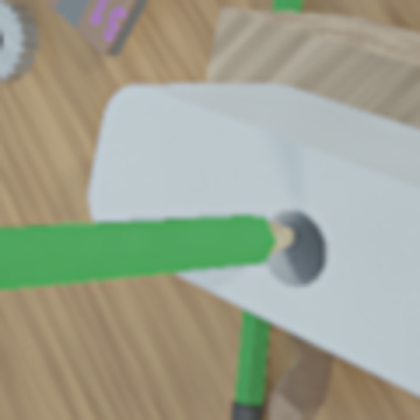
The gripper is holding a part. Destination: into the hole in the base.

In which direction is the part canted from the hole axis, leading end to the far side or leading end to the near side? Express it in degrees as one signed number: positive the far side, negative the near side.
-1
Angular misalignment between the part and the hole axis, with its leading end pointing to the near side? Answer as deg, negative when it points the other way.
+1
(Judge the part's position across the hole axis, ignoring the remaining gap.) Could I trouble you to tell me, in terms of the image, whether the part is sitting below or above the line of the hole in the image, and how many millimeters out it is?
Above, 1.9 mm
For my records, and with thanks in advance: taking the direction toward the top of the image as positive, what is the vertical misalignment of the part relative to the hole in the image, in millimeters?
+1.9 mm
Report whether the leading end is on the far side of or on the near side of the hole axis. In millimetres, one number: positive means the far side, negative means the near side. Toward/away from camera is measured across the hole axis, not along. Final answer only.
-2.7
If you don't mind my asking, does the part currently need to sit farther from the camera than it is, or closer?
farther
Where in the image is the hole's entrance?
(293, 248)
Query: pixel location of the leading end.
(296, 235)
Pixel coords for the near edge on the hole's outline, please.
(326, 242)
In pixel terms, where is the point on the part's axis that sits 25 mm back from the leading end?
(199, 243)
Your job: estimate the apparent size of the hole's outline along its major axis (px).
80
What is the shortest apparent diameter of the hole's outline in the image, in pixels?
65
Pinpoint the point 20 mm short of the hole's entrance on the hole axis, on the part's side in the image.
(222, 261)
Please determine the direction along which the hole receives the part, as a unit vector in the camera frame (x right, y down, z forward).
[0.69, 0.04, 0.72]
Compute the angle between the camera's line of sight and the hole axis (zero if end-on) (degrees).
34
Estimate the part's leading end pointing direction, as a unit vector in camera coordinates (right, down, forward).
[0.71, 0.09, 0.69]
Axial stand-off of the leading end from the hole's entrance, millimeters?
2.5 mm
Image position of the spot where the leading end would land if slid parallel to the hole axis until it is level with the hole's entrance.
(304, 234)
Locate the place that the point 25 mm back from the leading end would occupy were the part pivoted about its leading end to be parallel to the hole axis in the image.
(204, 251)
